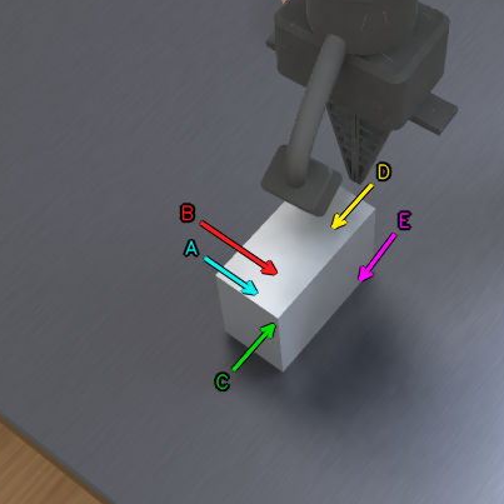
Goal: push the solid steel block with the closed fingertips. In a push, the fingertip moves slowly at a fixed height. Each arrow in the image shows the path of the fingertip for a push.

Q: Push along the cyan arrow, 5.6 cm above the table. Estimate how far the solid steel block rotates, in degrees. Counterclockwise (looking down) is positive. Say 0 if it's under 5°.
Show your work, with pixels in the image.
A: The push goes from [205, 258] to [254, 292].
In the image, it goes mostly right.
The center of mass is at [298, 271]. Projected to the push's height, it's at [297, 259].
The push's line passes below the center of mass.
Pushing right, below the center of mass, turns it counterclockwise.
Answer: 23
